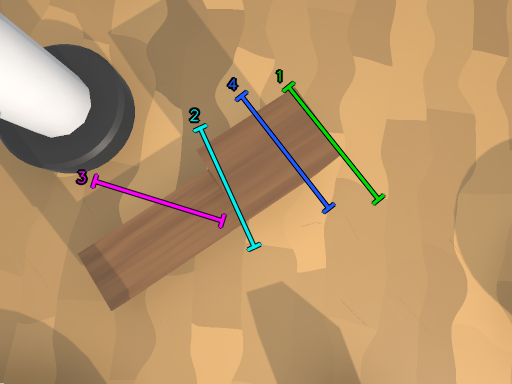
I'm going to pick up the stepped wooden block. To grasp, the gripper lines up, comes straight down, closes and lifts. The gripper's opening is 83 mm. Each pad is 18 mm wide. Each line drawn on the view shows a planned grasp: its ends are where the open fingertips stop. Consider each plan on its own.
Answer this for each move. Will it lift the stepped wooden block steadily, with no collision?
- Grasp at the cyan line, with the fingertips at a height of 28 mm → Yes
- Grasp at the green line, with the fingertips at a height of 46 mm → Yes
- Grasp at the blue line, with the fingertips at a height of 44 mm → Yes
